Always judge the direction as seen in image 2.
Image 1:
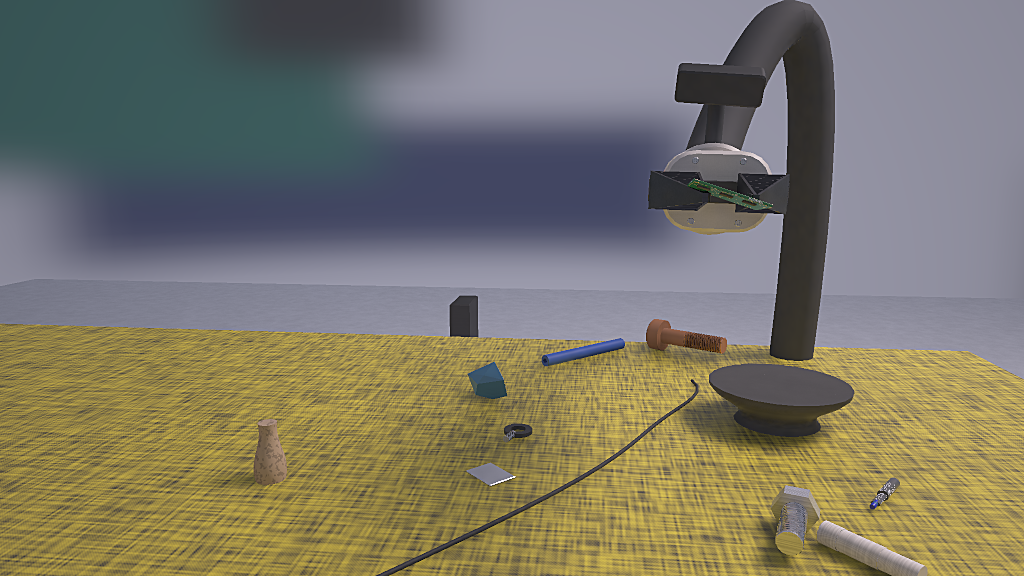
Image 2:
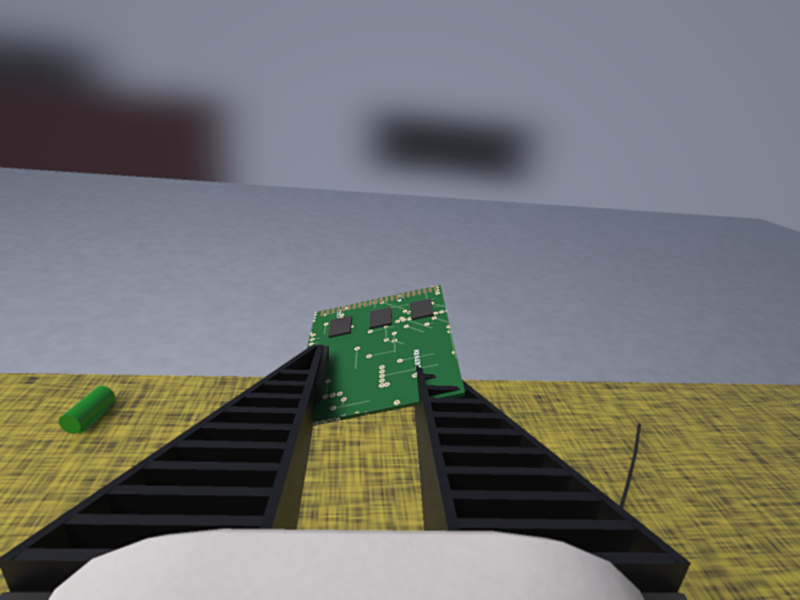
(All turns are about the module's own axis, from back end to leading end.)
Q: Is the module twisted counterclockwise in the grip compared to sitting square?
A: Yes
